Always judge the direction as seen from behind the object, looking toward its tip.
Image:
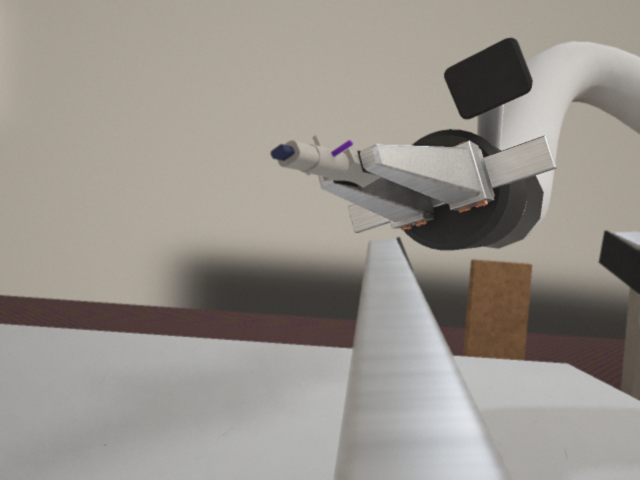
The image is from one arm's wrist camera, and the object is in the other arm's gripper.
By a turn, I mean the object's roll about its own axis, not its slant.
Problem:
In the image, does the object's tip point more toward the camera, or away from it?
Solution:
Toward
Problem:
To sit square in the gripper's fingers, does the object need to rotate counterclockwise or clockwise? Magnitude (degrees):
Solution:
Counterclockwise, 10°
